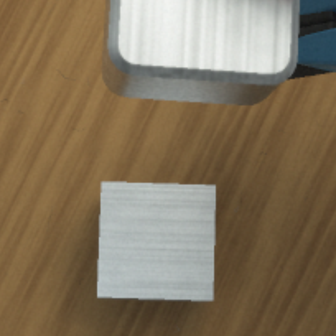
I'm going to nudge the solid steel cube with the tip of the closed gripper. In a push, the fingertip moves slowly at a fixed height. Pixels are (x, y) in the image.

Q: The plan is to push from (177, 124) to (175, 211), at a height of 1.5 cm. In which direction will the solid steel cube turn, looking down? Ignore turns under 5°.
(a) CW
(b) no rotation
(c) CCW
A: a
